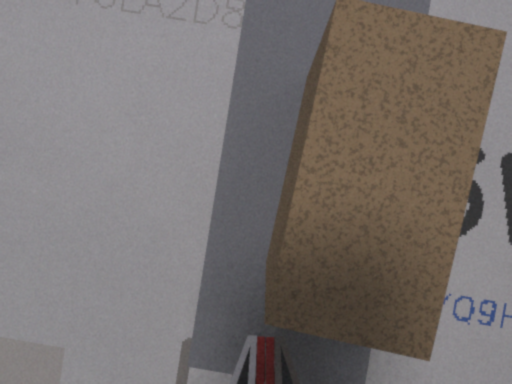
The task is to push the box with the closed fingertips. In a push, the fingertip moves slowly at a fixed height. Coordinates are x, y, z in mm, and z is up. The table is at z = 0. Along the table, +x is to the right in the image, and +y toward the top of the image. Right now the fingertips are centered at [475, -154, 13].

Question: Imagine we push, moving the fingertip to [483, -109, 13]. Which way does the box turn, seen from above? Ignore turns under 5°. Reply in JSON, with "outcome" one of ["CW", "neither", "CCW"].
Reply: {"outcome": "CW"}
